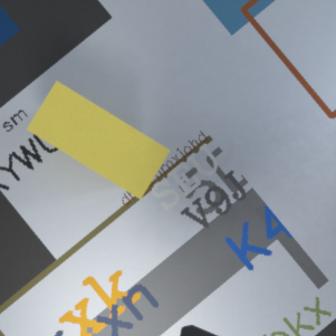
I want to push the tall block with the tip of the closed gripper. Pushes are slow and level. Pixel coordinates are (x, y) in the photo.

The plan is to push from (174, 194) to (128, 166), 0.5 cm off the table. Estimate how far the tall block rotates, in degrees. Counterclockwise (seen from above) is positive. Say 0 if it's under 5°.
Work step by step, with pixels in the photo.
In the photo, it goes mostly left.
The center of mass is at (95, 143).
The push's line passes through the center of mass.
Pushing left, through the center of mass, slides it with almost no turn.
Answer: 0
